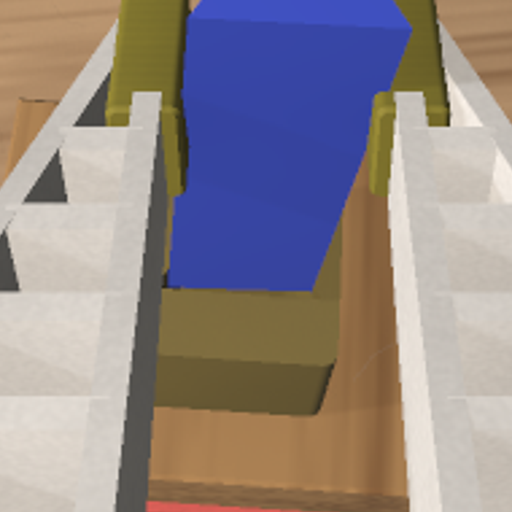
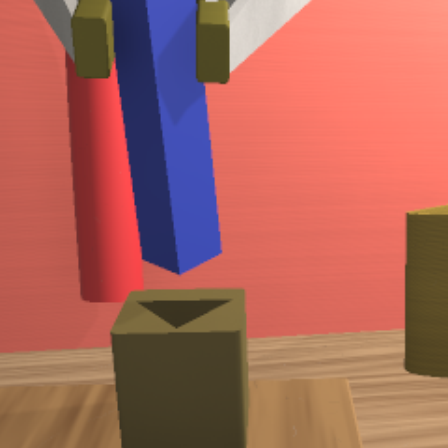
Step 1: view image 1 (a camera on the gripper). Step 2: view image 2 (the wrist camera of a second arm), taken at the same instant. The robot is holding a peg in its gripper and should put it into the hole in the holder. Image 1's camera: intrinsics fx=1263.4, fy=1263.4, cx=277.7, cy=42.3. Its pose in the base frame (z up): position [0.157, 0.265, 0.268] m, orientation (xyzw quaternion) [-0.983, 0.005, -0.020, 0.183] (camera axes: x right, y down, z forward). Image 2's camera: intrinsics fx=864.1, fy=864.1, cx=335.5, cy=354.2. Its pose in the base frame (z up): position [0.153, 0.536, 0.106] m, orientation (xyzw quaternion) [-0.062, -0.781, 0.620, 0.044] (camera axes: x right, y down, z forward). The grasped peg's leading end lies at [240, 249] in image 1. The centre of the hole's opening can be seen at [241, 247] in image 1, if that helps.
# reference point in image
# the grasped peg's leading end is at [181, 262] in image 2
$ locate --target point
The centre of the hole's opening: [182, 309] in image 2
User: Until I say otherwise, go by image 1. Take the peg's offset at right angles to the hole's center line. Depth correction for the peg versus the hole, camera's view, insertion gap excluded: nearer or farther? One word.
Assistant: farther
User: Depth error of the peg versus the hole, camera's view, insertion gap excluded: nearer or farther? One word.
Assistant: nearer
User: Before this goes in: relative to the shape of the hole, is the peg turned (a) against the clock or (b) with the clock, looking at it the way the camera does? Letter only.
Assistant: a
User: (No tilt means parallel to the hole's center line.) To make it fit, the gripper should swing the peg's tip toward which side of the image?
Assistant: Right
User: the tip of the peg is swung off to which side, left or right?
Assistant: left
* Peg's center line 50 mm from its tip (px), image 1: [272, 101]
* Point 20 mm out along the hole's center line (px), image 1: [244, 200]
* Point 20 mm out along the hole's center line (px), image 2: [177, 235]
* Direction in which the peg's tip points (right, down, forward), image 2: [0.05, 0.93, 0.37]
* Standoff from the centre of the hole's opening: 11.5 mm
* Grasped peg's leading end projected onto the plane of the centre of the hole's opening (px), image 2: [184, 303]
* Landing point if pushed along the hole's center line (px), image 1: [239, 275]
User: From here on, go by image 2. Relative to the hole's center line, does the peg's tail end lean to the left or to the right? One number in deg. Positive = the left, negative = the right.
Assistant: 3
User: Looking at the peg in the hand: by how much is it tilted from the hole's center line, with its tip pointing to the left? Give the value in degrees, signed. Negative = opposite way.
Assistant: -3
